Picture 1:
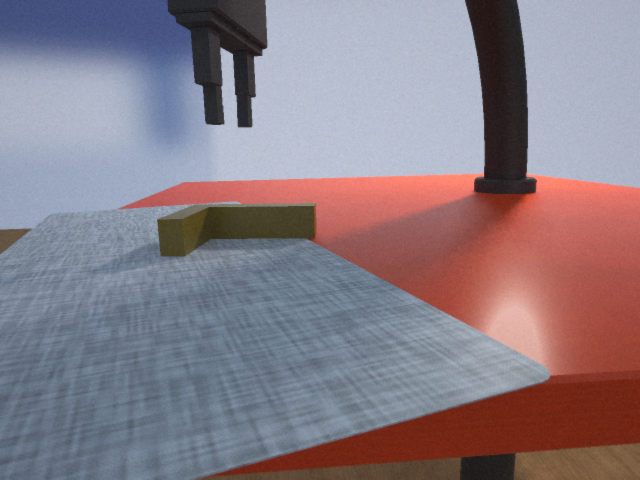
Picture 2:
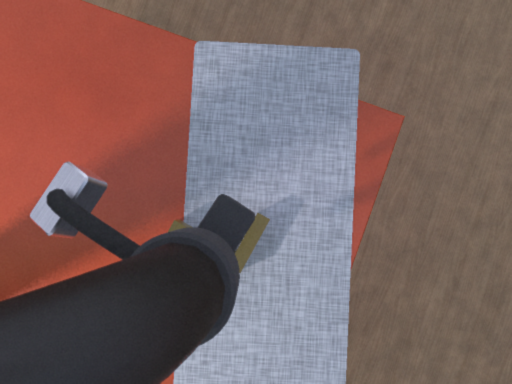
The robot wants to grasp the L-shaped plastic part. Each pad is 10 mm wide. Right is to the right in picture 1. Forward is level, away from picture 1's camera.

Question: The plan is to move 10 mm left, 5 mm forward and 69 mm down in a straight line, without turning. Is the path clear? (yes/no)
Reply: yes
